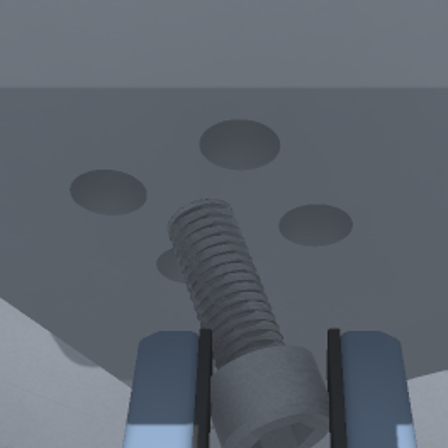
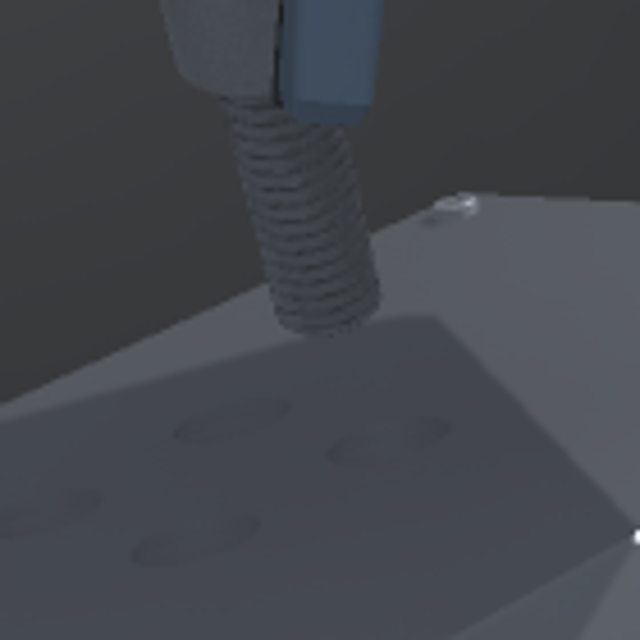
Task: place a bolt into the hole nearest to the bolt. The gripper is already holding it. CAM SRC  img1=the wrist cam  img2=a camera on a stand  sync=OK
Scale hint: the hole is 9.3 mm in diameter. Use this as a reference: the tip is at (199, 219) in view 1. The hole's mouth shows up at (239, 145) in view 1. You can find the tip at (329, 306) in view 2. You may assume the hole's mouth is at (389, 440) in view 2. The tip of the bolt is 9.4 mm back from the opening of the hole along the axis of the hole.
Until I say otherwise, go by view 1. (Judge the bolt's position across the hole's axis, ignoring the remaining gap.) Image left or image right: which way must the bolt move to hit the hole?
Image right
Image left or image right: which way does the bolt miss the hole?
Image left
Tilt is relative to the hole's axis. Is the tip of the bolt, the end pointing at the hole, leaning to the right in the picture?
No
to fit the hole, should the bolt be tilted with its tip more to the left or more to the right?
right
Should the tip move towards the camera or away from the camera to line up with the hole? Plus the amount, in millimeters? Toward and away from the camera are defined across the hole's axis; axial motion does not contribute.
Towards, 1.4 mm
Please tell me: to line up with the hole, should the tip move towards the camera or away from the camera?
Towards
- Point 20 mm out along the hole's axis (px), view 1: (237, 295)
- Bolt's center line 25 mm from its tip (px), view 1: (270, 409)
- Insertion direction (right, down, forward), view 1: [0.00, -0.89, 0.45]
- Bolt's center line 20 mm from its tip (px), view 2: (269, 58)
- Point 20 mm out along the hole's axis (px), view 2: (317, 167)
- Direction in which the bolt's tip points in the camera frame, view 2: [0.12, 0.66, 0.74]
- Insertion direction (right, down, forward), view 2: [0.20, 0.85, 0.49]
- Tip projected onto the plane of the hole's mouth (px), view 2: (362, 428)
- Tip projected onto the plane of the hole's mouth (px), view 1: (201, 151)
